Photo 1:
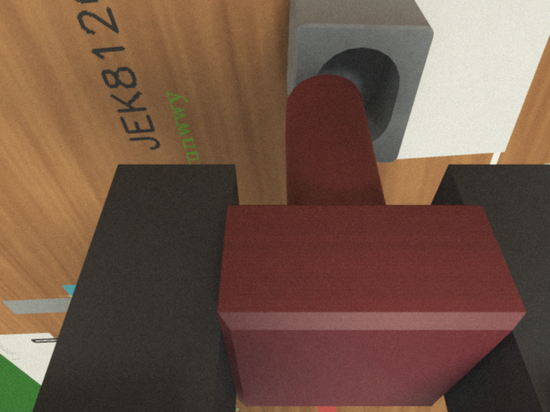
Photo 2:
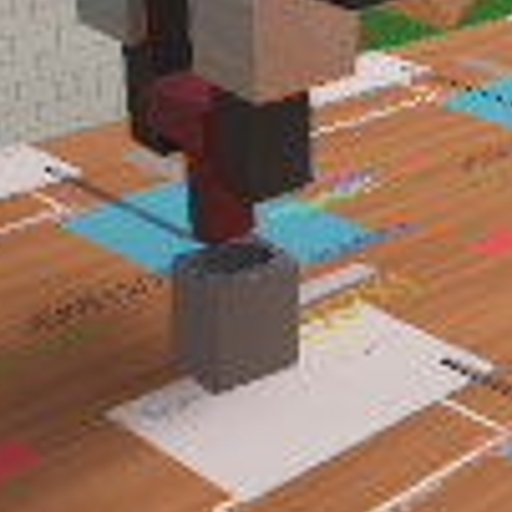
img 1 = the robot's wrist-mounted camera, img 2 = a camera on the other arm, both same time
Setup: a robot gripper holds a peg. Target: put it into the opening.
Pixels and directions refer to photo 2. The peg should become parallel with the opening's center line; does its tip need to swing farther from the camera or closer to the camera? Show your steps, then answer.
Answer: If it were straight, the peg would be seen about 66° from end-on
It's seen about 63° from end-on
Its rear end leans 66 - 63 = 3° closer to the camera, so its tip points farther from the camera
=> closer
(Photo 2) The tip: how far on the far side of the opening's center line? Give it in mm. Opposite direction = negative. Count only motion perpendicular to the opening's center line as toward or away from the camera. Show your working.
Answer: Photo 2: tip at (222, 232), opening at (235, 258)
Photo 1: tip at (321, 118), opening at (353, 103)
Let g be the gap along the axis, d the offset away from photo 2's camera, and s the offset to the right in photo 2
s ≈ -3.1 mm
In photo 2 it looks 6.2 mm out along the axis: 0.9 g + 0.43 d = 6.2
In photo 1 it looks 0.9 mm out along the axis: 0.55 g - 0.68 d - 0.49 s = 0.9
Solving: g = 4.7 mm, d = 4.7 mm
=> 4.7
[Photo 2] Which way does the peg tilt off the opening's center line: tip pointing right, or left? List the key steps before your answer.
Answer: Tip at (222, 232)
10 mm back along its center line: (220, 195)
If it were straight, that would be at (222, 194)
The difference has a component of 2.3 px left
At about 4.17 px/mm, that's 2.3 / 4.17 = 0.6 mm
Its rear end leans asin(0.6 / 10) = 3° that way, so its tip points right
=> right
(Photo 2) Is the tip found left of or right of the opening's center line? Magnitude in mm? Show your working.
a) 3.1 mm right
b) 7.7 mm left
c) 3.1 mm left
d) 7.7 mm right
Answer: Tip at (222, 232), opening at (235, 258)
Gap along the axis ≈ 4.7 mm
Pushed straight in, it lands at (222, 249)
Its miss has a component of 12.6 px left
Scale that way ≈ 4.13 px/mm
Offset = 12.6 / 4.13 = 3.1 mm
=> c
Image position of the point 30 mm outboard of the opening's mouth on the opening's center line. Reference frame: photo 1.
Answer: (386, 245)
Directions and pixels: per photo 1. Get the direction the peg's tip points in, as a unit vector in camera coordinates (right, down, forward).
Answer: [0.00, -0.77, 0.64]
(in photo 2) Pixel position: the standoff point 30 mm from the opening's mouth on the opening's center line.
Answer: (236, 142)
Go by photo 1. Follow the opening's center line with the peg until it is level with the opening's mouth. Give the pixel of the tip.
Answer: (319, 102)
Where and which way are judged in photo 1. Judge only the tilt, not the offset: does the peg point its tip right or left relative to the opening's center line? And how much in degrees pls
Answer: right, 1 deg
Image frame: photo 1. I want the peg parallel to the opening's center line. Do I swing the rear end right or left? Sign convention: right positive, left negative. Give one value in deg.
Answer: 1
